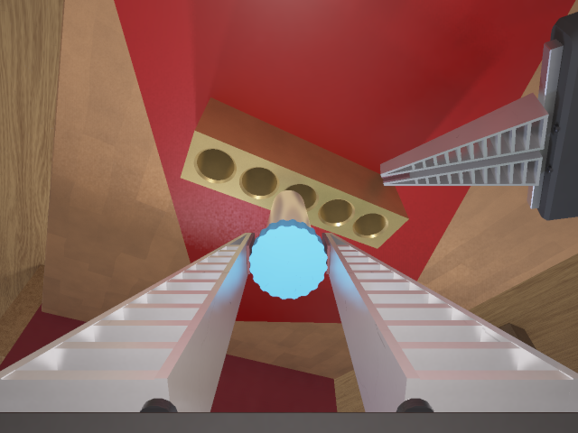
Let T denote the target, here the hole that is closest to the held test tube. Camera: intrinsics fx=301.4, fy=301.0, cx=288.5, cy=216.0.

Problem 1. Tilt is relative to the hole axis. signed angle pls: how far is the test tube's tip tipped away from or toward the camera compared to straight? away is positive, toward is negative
+30.0°
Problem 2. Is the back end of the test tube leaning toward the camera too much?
Yes
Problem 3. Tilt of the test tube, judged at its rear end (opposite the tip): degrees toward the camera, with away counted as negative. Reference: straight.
30.0°
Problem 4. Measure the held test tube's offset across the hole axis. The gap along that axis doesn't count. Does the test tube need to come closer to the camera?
No.
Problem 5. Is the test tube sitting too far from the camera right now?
No
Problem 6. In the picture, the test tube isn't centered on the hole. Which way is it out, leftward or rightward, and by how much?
Leftward, 9.6 mm
